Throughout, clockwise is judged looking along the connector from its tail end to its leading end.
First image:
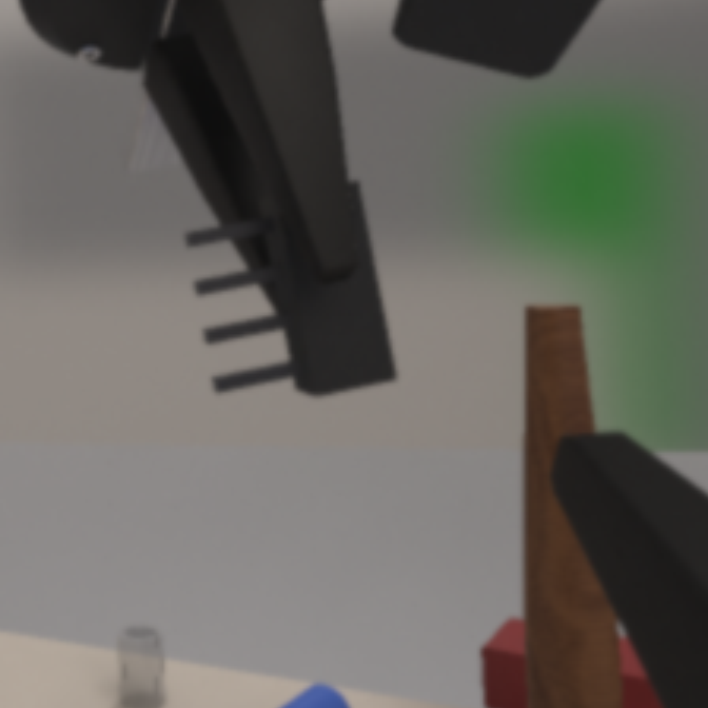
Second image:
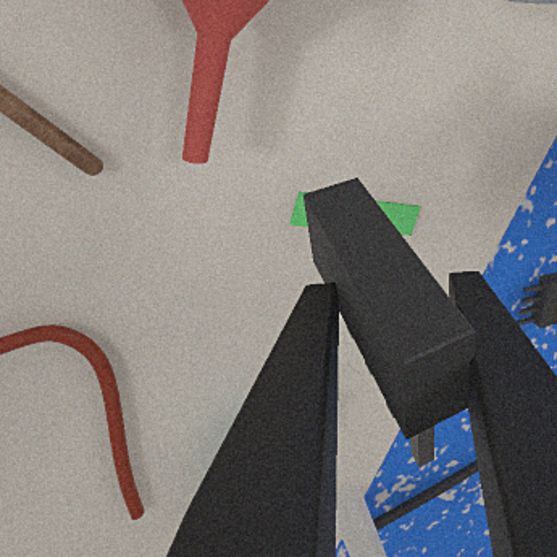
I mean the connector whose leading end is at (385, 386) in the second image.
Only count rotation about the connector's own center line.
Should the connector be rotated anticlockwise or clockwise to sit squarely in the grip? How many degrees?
Clockwise, 23°

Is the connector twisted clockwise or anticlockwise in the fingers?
Anticlockwise
